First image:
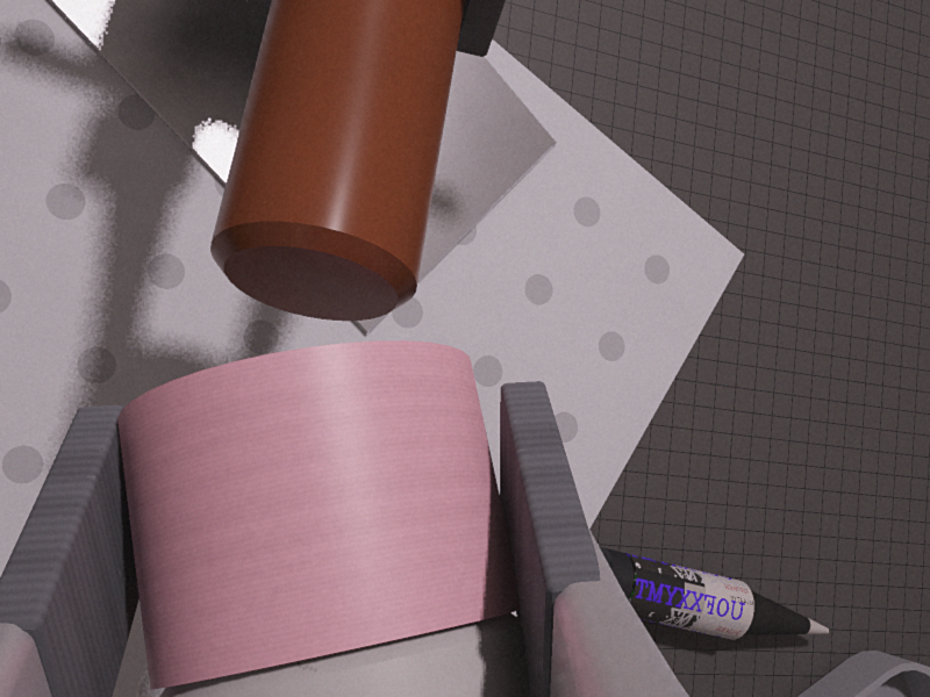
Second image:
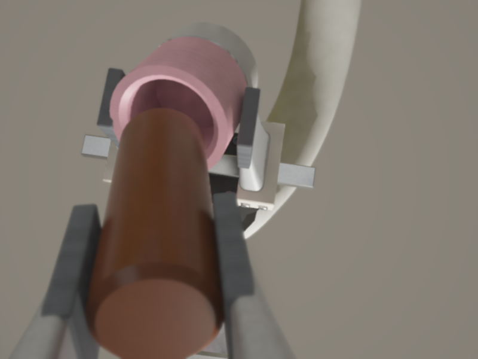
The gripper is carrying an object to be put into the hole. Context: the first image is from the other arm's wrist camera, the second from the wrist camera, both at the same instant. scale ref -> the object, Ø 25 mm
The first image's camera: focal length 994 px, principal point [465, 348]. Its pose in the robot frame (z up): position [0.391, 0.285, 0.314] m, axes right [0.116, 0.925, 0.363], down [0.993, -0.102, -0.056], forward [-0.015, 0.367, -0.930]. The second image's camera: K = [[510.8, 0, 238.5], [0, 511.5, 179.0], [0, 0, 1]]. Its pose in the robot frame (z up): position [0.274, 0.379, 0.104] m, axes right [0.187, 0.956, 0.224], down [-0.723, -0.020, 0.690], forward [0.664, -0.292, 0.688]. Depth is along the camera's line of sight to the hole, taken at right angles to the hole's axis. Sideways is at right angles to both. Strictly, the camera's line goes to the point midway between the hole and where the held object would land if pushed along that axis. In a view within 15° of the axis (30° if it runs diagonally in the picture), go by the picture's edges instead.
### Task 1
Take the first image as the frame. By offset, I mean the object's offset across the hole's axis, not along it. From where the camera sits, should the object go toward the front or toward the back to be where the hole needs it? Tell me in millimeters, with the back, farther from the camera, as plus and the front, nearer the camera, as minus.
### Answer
-0.8 mm
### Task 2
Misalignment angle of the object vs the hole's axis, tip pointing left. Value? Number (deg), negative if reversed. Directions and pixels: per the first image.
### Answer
19.9
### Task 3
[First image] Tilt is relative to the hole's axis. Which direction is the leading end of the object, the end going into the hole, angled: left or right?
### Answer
left
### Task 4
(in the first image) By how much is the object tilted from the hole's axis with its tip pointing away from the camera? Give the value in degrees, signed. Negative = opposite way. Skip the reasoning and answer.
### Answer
-4.2
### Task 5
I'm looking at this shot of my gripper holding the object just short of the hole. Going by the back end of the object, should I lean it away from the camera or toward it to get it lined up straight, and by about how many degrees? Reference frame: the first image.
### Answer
Toward the camera, 4.2°
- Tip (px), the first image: [311, 286]
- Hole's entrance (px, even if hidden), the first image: [300, 396]
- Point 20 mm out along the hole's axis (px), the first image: [273, 237]
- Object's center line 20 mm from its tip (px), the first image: [341, 143]
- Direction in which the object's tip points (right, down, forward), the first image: [-0.13, 0.93, -0.35]
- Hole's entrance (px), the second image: [167, 125]
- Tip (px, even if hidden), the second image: [162, 144]
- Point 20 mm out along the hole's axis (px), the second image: [143, 155]
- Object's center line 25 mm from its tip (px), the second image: [161, 187]
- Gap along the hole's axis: 0.0133 m
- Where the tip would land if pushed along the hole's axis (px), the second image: [177, 124]
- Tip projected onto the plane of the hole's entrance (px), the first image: [330, 392]
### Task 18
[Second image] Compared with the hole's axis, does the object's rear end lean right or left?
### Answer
Right
